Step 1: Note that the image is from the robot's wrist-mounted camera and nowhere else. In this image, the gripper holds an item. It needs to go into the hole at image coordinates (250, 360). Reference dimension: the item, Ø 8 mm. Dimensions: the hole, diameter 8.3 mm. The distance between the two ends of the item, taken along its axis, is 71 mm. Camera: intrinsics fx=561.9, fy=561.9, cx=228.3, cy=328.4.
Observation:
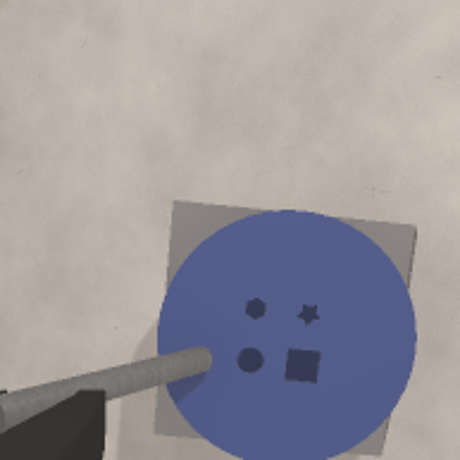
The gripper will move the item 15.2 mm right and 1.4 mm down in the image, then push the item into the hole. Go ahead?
No. Tilt the item's back end 34° right, pivoting on its tip. Then make that move, and push it straight in.
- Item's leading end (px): [201, 358]
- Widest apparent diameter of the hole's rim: 26 px
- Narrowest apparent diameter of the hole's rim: 25 px
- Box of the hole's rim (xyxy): [237, 348, 263, 373]
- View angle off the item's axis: 39°
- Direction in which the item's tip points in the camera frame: [0.57, -0.12, 0.82]

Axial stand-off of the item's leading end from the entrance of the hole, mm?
Unclear from nearly end-on: roughly 0 to 8 mm. A side view would help.
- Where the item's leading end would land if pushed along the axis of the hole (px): [202, 356]
